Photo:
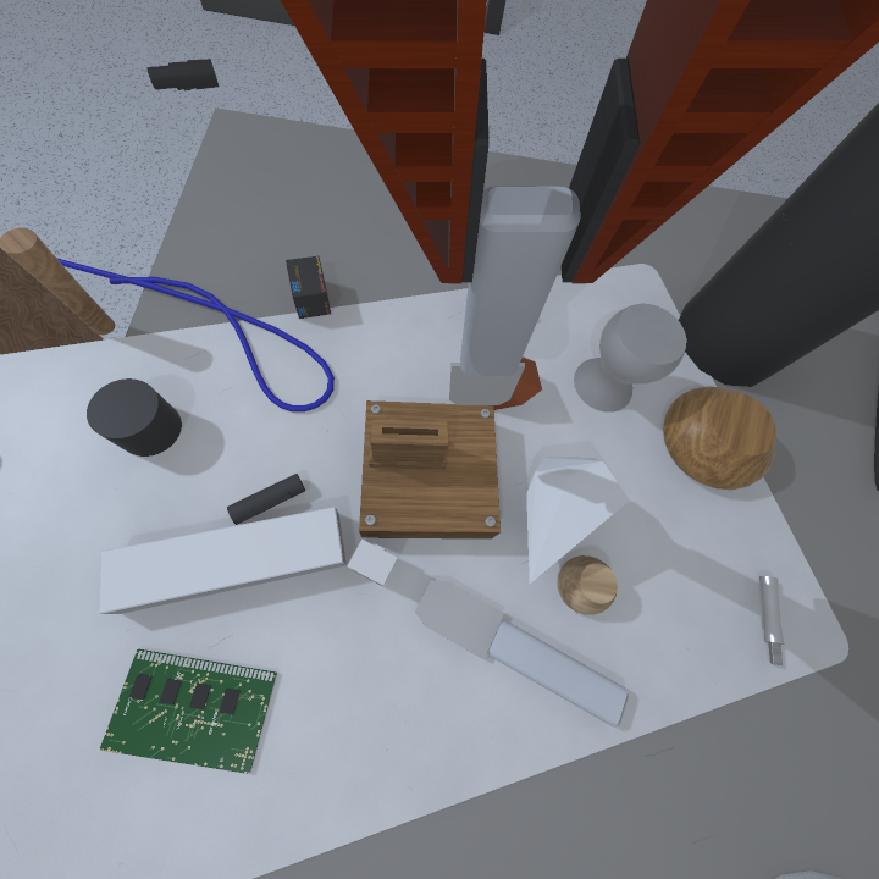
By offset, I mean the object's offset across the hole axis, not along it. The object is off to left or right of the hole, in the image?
Right
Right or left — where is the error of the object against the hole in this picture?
Right
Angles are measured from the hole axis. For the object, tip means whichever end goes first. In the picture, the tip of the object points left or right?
right
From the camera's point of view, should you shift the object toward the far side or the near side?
The near side
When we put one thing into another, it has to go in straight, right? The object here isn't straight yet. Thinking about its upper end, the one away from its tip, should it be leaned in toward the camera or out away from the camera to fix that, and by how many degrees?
Out away from the camera, 8 degrees.
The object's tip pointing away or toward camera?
away
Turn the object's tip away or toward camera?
toward
